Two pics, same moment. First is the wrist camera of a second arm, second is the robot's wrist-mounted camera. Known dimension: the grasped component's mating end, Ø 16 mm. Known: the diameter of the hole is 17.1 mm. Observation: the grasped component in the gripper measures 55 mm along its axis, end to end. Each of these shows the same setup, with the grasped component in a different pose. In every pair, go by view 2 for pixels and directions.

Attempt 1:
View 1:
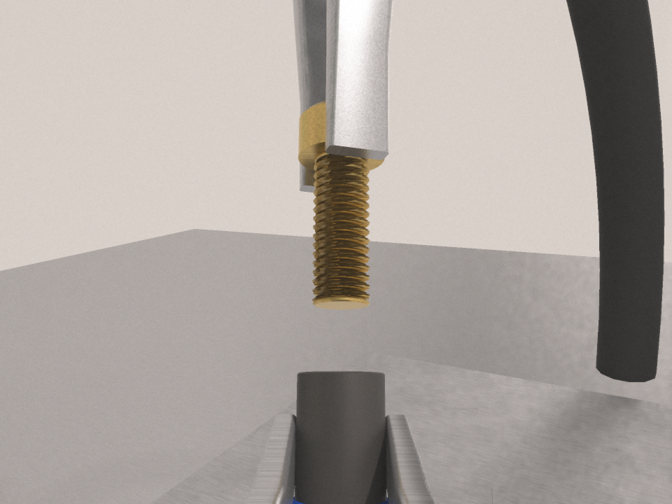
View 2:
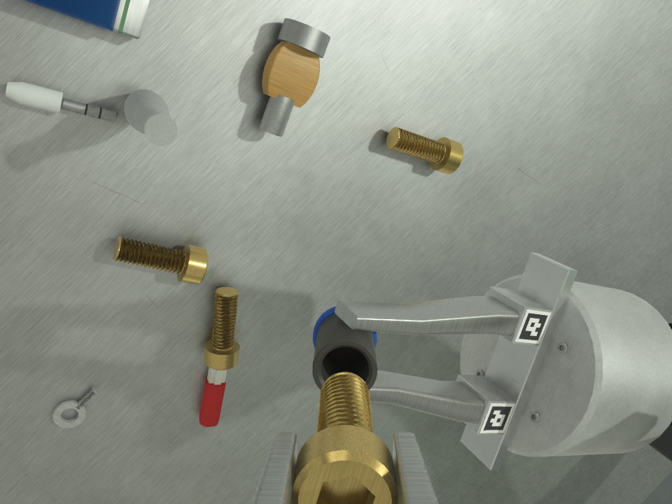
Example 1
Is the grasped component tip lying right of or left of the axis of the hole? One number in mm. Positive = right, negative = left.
0.0

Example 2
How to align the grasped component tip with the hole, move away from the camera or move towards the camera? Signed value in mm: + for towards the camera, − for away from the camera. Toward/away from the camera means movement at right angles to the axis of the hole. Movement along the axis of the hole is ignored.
0.0

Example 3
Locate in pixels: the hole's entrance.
(344, 370)

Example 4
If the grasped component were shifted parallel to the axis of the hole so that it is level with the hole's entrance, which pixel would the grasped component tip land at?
(344, 370)

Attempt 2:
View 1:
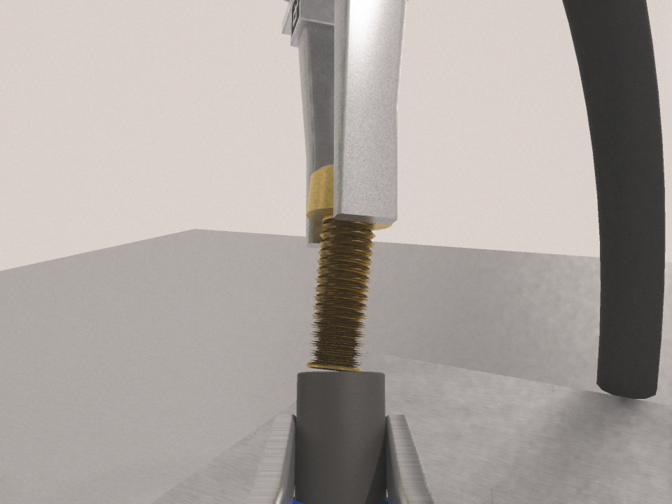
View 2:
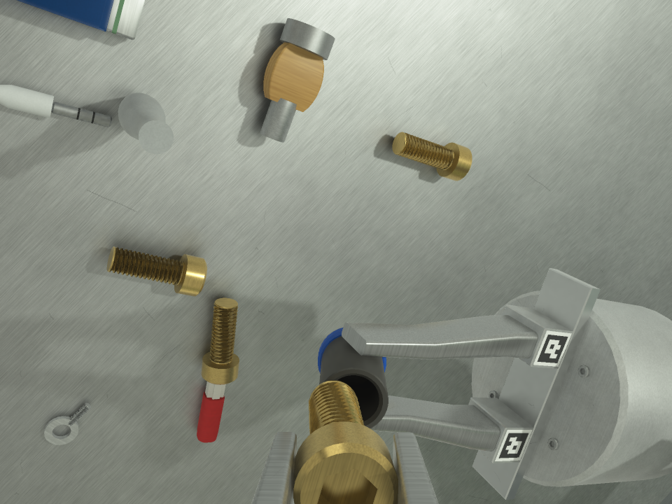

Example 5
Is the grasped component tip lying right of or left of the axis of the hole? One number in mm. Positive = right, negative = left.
-6.5

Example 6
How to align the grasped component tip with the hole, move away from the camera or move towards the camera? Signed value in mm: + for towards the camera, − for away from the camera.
0.1

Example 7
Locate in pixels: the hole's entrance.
(353, 401)

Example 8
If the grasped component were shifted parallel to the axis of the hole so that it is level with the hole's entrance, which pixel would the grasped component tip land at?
(333, 401)

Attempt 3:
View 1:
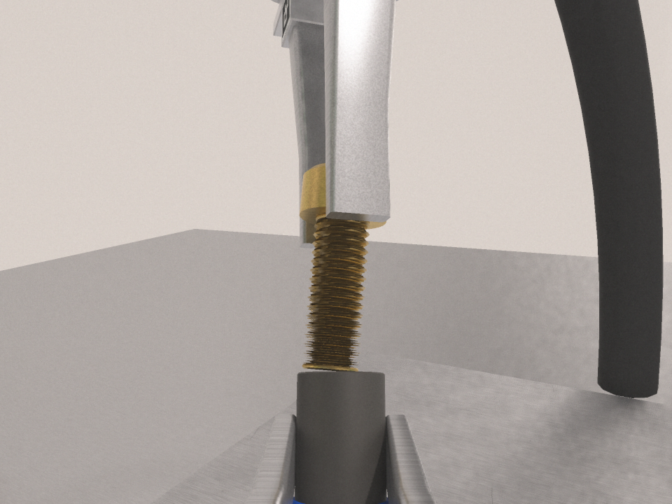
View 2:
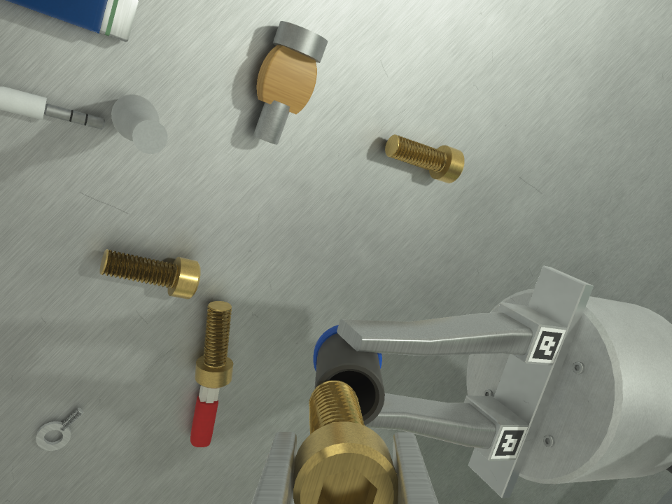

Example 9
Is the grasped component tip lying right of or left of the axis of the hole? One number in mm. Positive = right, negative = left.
-5.2

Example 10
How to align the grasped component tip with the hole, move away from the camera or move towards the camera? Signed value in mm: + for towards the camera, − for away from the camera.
1.4

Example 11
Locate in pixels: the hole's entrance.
(349, 396)

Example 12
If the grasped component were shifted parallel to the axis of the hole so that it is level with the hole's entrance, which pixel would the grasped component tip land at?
(333, 401)

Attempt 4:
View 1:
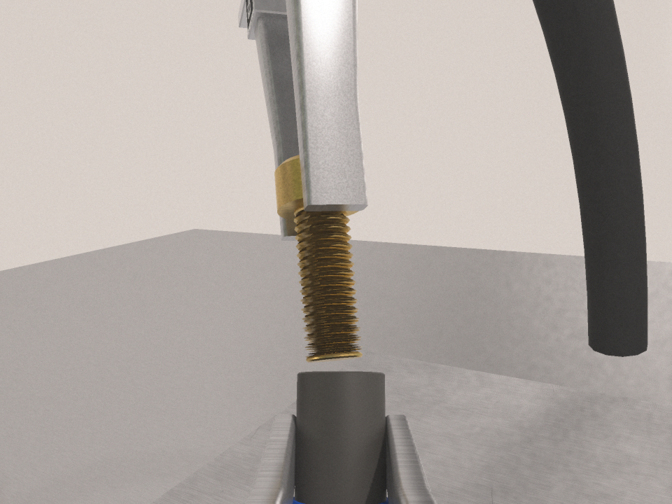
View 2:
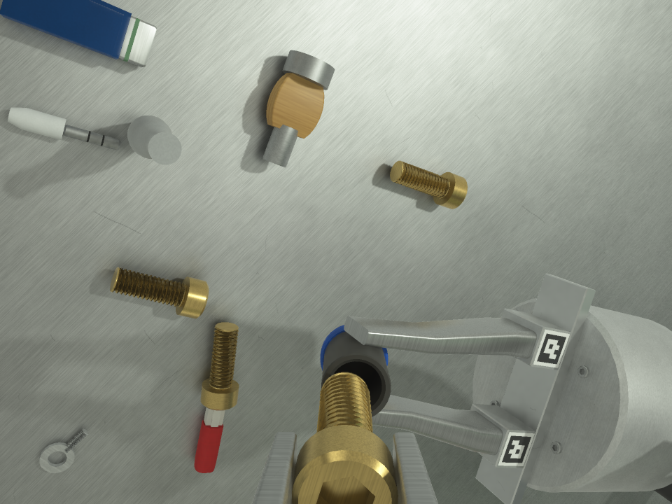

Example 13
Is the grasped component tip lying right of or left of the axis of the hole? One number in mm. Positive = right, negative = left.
-3.8

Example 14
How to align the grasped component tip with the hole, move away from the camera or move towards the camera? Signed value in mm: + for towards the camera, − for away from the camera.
0.5

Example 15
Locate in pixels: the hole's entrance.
(356, 387)

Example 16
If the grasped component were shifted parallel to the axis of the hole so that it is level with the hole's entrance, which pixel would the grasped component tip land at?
(344, 389)
